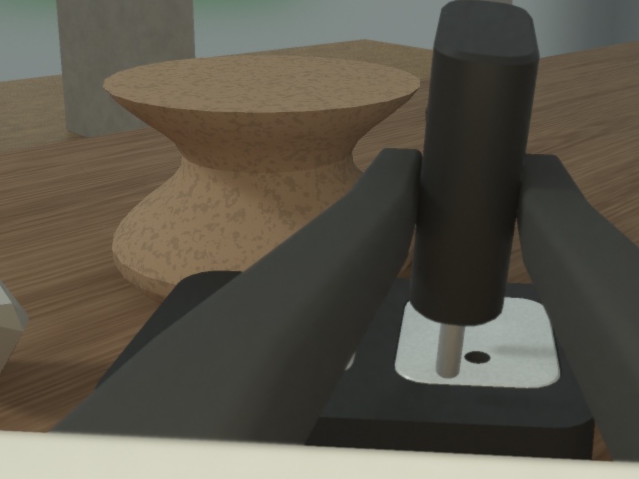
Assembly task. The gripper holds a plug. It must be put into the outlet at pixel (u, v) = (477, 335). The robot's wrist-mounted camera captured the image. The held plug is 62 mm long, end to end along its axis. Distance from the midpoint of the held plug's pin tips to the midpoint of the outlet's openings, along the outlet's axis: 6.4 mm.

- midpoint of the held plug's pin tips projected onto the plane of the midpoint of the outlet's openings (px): (448, 372)
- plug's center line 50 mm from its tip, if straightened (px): (458, 83)
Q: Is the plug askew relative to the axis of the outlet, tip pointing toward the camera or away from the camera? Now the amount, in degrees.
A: away, 7.5°
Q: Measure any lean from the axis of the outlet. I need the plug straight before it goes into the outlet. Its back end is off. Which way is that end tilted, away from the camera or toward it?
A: Toward the camera.
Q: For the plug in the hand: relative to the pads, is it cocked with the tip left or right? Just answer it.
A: left
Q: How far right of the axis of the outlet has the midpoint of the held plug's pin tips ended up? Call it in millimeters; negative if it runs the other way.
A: -5.5
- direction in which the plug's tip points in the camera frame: [-0.10, 0.92, 0.38]
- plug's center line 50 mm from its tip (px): (479, 94)
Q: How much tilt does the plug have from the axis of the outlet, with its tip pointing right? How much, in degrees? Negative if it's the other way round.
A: -4.1
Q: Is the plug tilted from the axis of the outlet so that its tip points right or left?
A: left
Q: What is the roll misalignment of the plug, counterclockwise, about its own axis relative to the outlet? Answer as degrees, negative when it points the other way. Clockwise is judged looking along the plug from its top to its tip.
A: -0.3
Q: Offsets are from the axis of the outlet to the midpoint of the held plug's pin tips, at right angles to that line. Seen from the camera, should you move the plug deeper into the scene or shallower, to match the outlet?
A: Deeper
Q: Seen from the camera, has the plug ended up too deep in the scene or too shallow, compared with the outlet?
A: Too shallow
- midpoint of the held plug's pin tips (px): (449, 342)
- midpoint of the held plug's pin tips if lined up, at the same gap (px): (478, 307)
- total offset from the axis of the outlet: 17.0 mm
